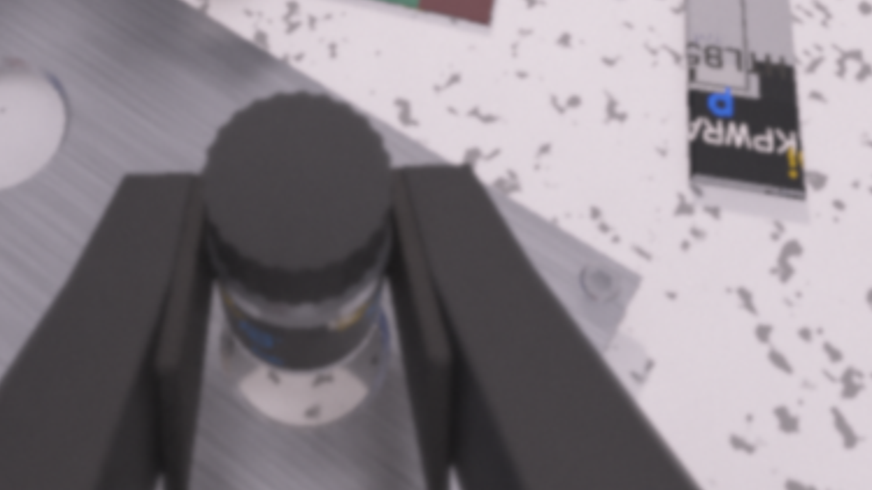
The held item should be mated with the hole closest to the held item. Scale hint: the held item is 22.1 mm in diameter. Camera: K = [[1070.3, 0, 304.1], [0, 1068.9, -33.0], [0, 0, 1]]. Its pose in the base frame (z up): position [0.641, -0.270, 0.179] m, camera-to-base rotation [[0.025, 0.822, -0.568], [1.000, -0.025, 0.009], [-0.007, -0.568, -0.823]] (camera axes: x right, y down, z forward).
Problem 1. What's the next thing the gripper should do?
It's lined up and straight, so slide it straight in.
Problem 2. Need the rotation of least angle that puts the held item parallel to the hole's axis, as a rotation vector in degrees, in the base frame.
[0, 0, 0]
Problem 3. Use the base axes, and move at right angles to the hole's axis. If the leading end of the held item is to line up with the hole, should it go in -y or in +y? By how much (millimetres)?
+y, 0.4 mm
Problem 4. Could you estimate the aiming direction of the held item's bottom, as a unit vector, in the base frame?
[0.00, 0.00, -1.00]
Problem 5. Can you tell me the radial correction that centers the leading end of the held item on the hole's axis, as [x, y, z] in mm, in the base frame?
[0.1, 0.4, 0.0]
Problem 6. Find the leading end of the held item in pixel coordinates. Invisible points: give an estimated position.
(301, 298)
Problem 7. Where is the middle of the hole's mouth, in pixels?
(305, 341)
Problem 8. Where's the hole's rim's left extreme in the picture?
(228, 343)
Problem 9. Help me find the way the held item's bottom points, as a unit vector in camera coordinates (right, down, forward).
[0.01, 0.57, 0.82]
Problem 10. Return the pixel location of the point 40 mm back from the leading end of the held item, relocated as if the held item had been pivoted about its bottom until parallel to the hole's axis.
(298, 184)
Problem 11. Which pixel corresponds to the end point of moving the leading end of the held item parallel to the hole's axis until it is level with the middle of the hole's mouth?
(302, 340)
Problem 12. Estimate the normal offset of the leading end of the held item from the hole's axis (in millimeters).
0.4 mm
